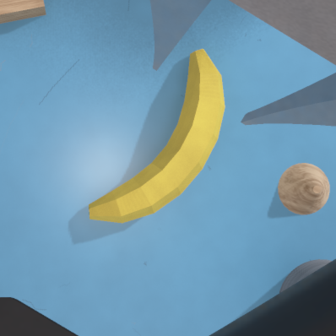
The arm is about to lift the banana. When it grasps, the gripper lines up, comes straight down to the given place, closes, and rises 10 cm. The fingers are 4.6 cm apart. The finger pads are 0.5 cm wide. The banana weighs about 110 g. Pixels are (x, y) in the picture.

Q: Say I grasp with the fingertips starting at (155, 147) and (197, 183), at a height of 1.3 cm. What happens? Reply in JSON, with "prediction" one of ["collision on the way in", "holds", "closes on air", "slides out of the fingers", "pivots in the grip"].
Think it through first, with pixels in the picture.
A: Way in: clear.
The fingers overlap it by 1.8 cm from their tips.
Width at the pads: 3.4 cm
Once gripped, the pads press on it head-on.
Weight: about 110 g
Center of mass: (174, 150), 1.3 cm horizontally from the middle of where it's gripped
The pads can hold that.
Answer: {"prediction": "holds"}
